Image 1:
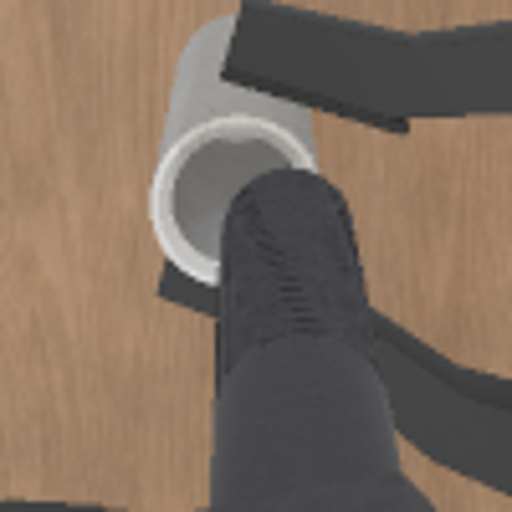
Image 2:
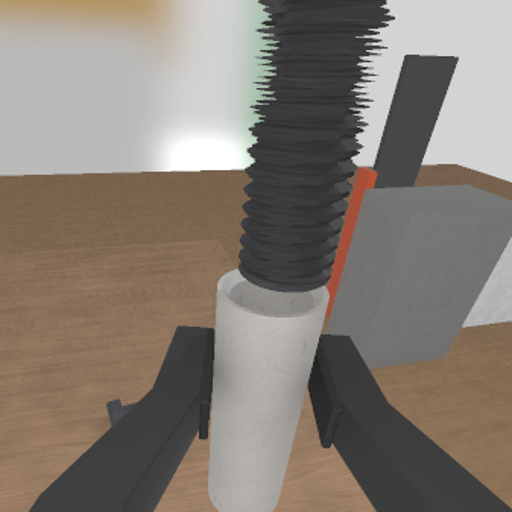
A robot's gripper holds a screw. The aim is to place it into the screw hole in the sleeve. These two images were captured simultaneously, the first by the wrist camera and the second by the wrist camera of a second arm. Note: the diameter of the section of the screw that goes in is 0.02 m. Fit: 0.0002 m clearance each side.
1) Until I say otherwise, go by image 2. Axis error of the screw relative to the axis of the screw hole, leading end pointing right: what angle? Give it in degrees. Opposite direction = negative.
0
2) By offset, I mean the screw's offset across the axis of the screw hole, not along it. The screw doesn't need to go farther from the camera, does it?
Yes, it does.
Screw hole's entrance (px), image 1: [235, 204]
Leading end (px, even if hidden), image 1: [286, 230]
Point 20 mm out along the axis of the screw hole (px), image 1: [234, 247]
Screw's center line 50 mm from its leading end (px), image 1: [296, 366]
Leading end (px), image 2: [283, 272]
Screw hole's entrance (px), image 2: [272, 288]
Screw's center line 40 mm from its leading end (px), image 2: [324, 17]
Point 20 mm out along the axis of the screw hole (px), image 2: [285, 201]
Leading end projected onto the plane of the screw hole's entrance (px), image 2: [278, 304]
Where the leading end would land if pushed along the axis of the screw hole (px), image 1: [285, 214]
